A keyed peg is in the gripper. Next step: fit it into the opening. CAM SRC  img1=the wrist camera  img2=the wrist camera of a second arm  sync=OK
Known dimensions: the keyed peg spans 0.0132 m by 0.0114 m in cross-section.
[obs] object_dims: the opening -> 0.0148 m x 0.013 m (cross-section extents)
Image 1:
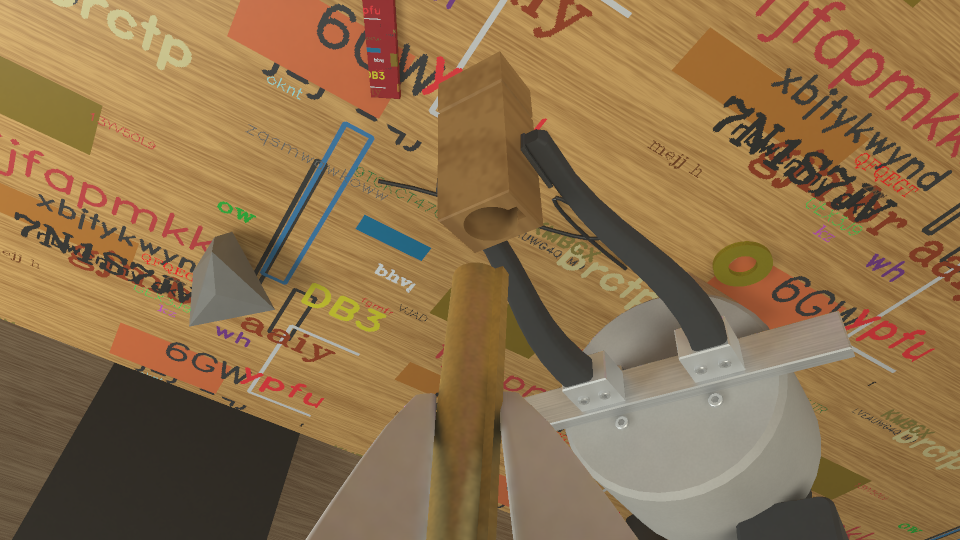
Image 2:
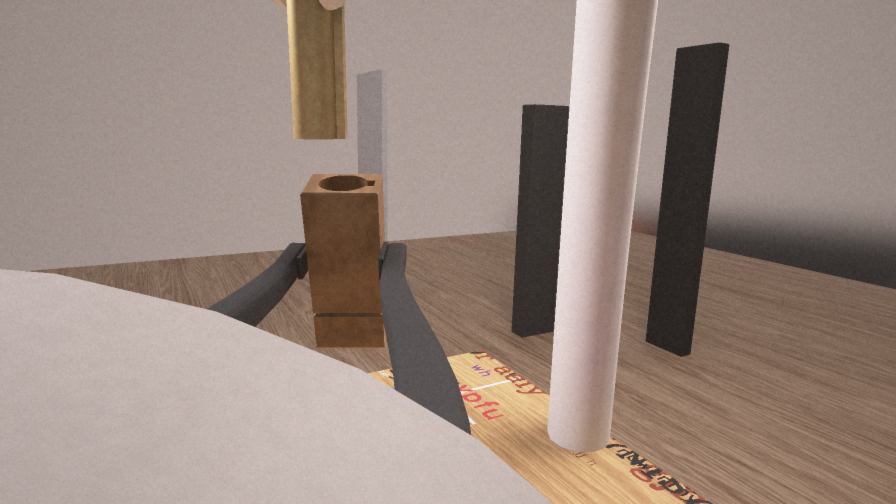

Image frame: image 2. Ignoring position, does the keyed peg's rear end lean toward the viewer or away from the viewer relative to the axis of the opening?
Away
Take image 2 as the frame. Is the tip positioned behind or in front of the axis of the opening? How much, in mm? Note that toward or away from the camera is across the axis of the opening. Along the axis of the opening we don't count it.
1 mm in front
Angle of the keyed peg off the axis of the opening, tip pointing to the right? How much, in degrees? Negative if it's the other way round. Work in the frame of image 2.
-2.6
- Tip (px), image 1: (477, 279)
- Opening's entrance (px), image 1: (490, 224)
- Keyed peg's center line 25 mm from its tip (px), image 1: (469, 367)
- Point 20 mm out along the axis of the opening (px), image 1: (494, 295)
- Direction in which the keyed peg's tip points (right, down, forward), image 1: [0.06, -0.72, 0.69]
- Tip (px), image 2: (316, 138)
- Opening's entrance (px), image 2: (343, 182)
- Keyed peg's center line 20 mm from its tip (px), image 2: (313, 54)
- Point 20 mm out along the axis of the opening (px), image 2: (337, 106)
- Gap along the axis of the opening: 13 mm
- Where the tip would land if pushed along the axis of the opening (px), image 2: (321, 185)
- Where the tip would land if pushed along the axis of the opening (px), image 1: (475, 236)
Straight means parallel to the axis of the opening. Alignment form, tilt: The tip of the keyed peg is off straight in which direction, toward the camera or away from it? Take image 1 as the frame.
The tip is off straight by 9.6° away from the camera.
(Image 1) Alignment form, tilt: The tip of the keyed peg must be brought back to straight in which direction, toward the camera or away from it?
The tip must be brought back 9.6° toward the camera.
